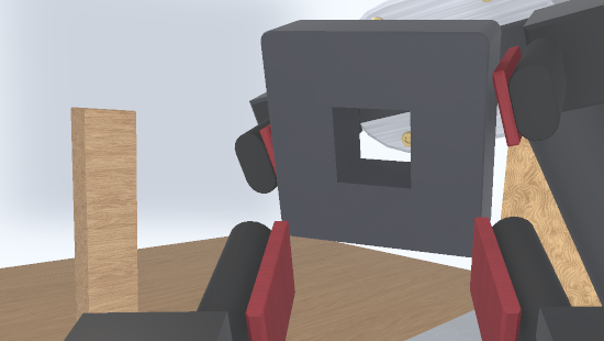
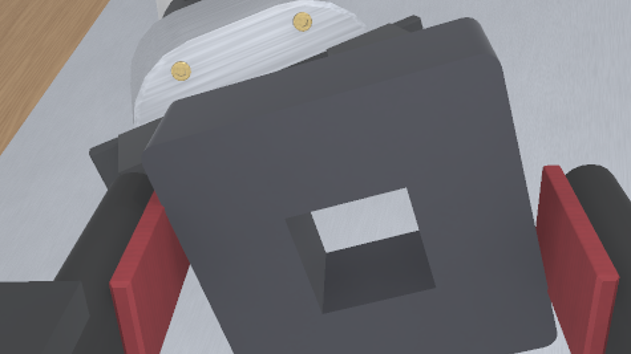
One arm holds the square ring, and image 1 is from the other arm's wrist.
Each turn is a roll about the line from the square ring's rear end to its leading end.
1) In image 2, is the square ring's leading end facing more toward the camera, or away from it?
Away
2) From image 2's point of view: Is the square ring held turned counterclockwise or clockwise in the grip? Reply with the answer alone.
Counterclockwise
